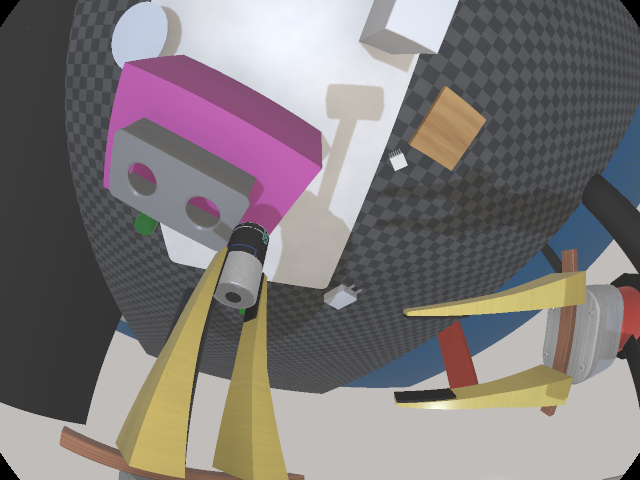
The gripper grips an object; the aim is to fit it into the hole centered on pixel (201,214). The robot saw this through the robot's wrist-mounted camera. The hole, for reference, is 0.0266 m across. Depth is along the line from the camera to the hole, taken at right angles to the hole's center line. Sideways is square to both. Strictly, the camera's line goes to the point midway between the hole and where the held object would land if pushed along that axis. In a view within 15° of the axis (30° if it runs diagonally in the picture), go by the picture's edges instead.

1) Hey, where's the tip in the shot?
(250, 236)

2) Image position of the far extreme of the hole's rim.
(197, 226)

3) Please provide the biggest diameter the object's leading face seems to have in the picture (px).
37 px

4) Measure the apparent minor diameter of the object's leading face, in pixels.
27 px

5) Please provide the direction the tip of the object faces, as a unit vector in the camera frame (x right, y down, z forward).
[0.00, -0.67, 0.74]

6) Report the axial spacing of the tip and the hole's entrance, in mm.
2.3 mm

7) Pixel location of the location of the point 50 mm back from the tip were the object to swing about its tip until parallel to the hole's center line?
(233, 296)

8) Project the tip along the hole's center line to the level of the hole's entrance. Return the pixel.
(251, 234)

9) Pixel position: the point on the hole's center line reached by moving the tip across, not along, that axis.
(200, 216)
